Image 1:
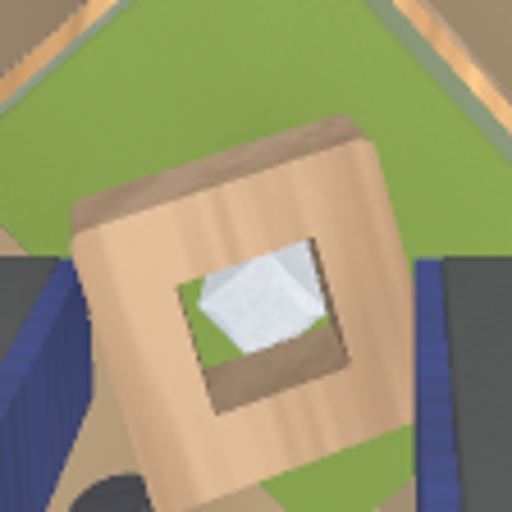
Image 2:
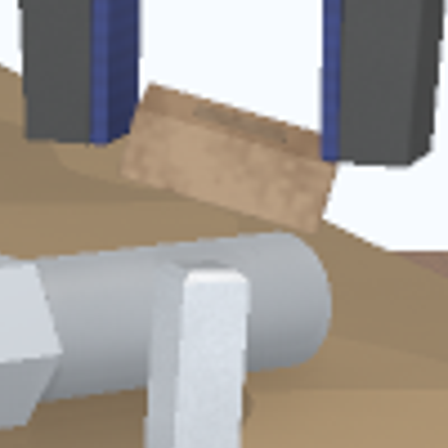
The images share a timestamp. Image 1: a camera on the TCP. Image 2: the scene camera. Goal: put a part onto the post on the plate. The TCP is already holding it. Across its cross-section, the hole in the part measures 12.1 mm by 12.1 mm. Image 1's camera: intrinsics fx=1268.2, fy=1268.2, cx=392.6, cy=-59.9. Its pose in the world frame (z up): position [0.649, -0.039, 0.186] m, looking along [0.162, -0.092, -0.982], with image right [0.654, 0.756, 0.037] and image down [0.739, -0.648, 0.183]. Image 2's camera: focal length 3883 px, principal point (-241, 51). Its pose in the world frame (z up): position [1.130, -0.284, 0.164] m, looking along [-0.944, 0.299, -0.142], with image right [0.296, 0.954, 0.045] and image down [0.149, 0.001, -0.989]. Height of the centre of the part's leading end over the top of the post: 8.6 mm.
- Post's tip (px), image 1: (261, 314)
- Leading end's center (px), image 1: (250, 286)
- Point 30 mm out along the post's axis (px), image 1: (235, 503)
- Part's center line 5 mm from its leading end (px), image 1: (258, 308)
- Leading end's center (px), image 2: (221, 190)
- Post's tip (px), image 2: (202, 266)
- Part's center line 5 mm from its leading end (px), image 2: (232, 153)
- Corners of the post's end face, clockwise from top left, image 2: (168, 261), (216, 260), (237, 271), (189, 271)
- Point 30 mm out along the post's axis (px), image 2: (217, 31)
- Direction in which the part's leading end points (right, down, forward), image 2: [-0.26, 0.95, 0.16]
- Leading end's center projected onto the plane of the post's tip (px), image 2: (216, 256)
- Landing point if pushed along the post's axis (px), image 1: (256, 246)
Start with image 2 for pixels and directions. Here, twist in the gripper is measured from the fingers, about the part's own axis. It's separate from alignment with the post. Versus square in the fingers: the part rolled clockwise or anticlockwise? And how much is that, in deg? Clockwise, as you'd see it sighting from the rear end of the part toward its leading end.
Anticlockwise, 15°
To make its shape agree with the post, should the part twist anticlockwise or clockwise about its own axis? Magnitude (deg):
Anticlockwise, 27°
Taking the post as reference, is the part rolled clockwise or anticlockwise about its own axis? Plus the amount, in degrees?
Clockwise, 27°
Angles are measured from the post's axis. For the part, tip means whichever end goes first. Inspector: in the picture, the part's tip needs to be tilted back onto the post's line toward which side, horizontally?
Right
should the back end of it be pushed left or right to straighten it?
left
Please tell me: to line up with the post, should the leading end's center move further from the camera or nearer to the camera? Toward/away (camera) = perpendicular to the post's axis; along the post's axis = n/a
Nearer
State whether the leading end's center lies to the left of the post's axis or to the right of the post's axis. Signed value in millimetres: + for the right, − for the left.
1.7
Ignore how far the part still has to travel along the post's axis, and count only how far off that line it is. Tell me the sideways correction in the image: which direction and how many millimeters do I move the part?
Left, 1.7 mm
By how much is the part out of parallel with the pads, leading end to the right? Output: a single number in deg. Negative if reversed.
-14
